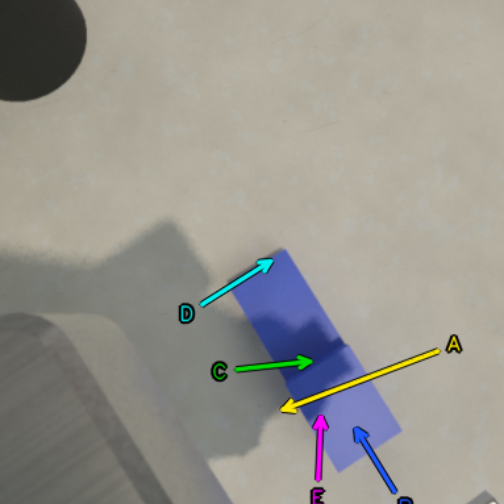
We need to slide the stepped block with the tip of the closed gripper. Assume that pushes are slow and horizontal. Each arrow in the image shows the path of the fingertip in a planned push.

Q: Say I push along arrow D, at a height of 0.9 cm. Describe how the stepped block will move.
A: It slides, and turns clockwise by about 25° (seen from above).

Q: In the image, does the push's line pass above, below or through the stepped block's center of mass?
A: Above it

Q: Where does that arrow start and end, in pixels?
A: From [202, 304] to [270, 261]
